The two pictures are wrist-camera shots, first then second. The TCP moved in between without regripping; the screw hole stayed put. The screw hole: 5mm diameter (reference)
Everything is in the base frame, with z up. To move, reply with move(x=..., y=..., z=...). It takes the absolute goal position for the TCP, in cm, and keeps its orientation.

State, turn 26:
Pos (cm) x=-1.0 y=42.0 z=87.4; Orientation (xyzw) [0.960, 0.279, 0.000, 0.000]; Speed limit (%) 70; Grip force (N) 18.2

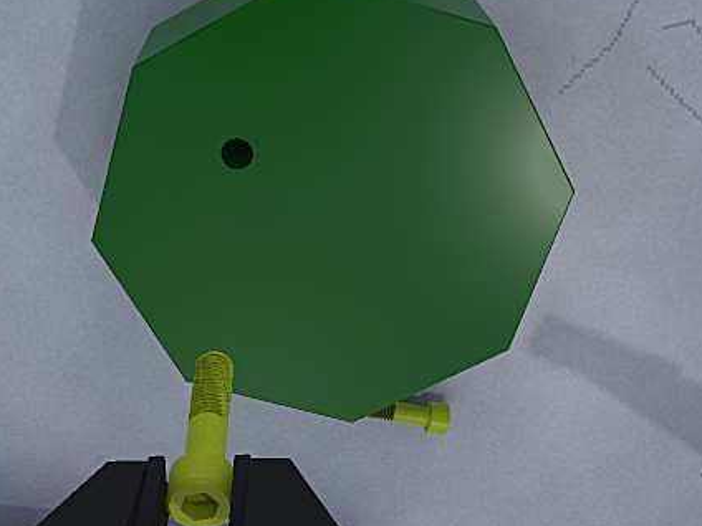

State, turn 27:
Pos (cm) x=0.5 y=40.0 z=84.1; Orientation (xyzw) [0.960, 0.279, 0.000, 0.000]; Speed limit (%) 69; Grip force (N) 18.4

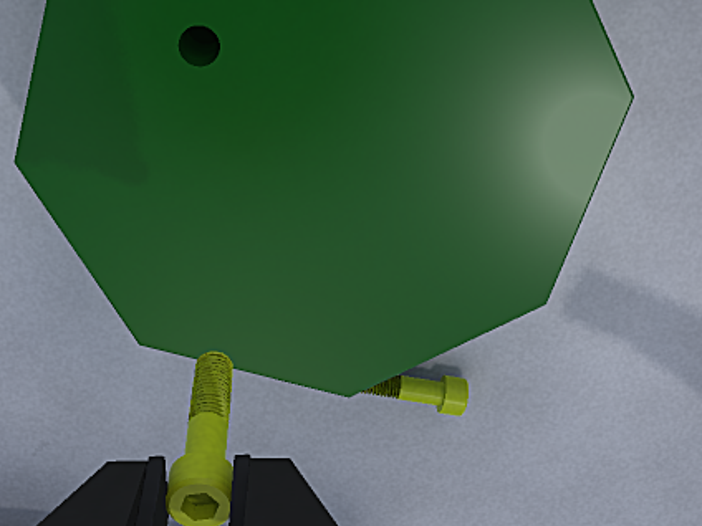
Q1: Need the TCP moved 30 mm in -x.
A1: move(x=-2.5, y=40.0, z=84.1)

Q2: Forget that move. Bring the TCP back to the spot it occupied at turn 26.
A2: move(x=-1.0, y=42.0, z=87.4)
